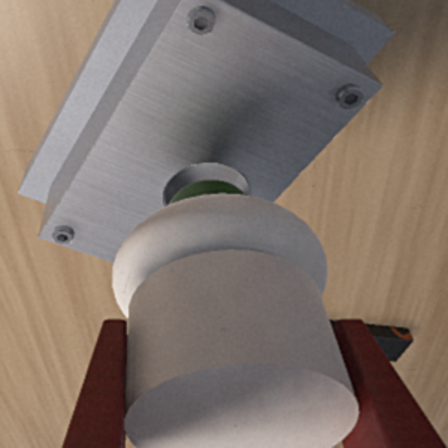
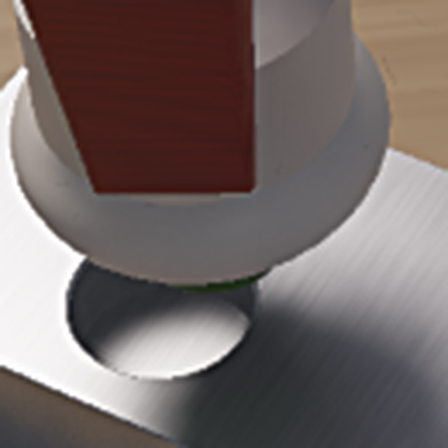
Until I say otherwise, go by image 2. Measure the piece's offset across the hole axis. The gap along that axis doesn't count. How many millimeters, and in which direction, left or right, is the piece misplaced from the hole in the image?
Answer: 7.1 mm, right
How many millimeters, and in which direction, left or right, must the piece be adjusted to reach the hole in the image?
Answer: 7.1 mm, left
